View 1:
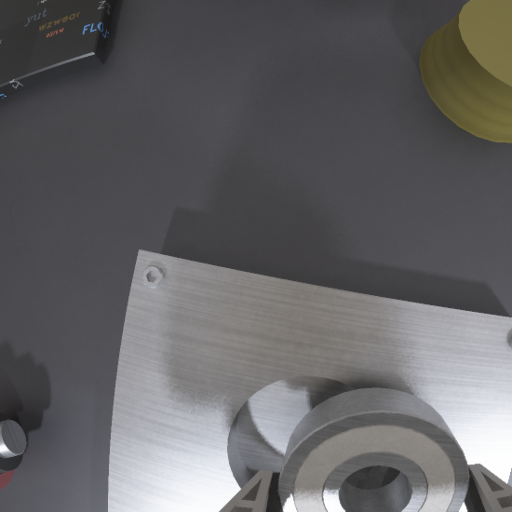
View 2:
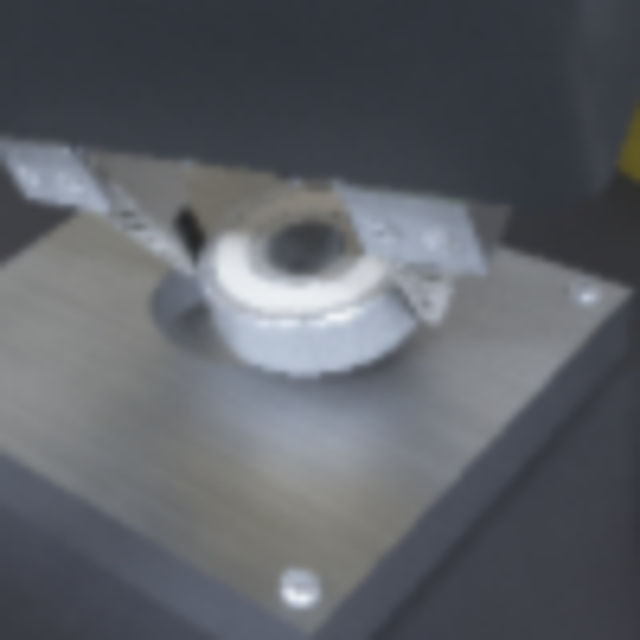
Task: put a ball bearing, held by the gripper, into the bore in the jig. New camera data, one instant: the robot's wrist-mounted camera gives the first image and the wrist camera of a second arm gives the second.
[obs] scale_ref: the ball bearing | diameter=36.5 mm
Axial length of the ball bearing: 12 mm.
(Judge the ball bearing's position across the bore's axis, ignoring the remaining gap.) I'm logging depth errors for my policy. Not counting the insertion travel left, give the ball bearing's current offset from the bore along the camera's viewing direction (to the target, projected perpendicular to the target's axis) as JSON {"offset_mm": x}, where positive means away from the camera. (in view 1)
{"offset_mm": 3.3}
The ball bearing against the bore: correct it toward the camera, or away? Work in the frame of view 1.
toward the camera
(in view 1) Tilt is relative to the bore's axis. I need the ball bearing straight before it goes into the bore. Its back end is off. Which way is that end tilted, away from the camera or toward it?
Away from the camera.
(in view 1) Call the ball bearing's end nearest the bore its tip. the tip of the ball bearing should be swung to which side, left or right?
left
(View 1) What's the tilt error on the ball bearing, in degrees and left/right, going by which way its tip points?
6° right
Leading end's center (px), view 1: [370, 464]
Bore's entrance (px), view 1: [309, 454]
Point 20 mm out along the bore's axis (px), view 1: [309, 492]
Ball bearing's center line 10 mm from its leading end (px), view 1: [374, 490]
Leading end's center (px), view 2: [316, 296]
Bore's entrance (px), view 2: [251, 300]
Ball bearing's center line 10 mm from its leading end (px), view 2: [306, 254]
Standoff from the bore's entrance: 5.3 mm
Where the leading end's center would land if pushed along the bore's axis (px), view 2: [317, 321]
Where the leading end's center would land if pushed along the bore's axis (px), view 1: [367, 455]
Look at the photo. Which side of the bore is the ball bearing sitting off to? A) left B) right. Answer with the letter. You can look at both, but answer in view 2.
B
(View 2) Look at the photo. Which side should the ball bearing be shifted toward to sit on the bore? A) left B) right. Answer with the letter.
A
